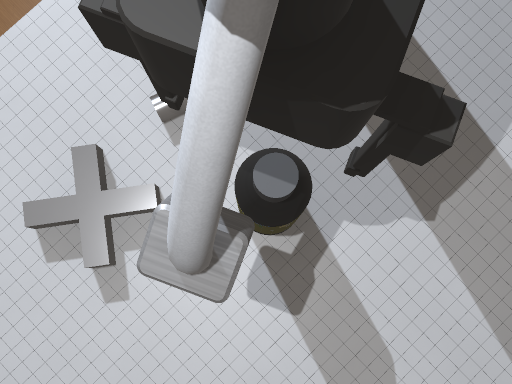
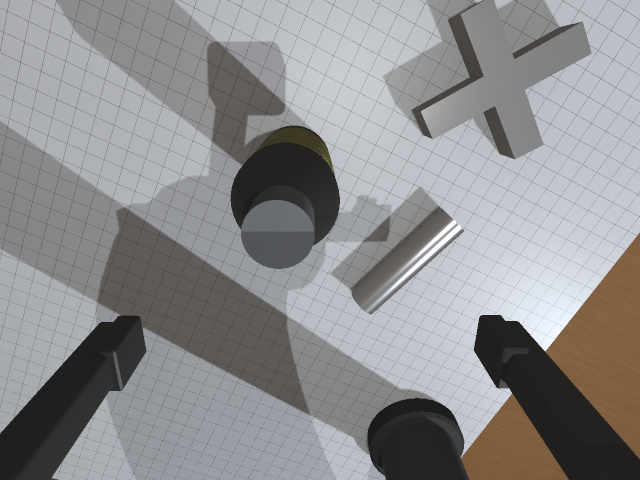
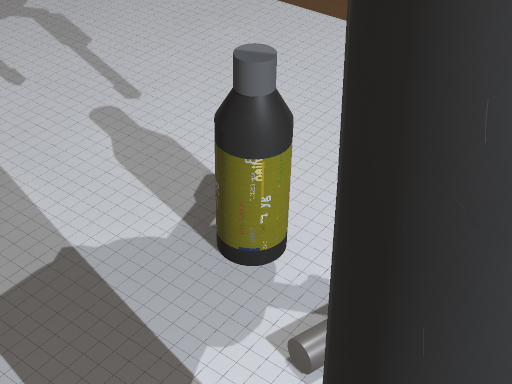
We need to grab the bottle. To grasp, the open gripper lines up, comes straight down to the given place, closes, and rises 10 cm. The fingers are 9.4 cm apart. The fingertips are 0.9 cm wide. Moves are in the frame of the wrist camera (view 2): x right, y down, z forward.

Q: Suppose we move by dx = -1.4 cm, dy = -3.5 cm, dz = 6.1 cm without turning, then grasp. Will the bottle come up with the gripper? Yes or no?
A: Yes

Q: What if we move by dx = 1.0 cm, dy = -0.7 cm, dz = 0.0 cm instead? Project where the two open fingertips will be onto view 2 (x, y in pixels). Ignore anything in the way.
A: (179, 310) and (510, 310)

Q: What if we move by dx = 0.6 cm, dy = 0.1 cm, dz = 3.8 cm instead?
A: (203, 312) and (453, 311)
